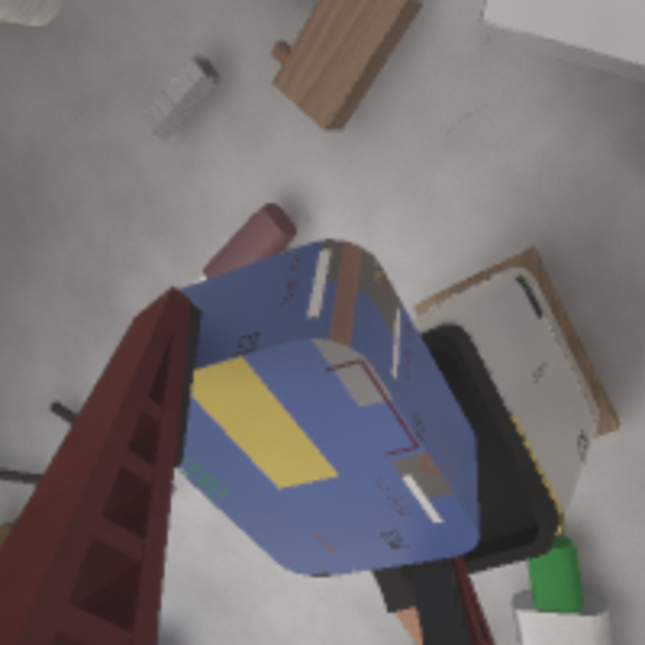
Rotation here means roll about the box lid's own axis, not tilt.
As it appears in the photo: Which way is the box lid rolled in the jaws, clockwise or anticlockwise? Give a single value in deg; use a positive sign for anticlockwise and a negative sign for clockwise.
-12
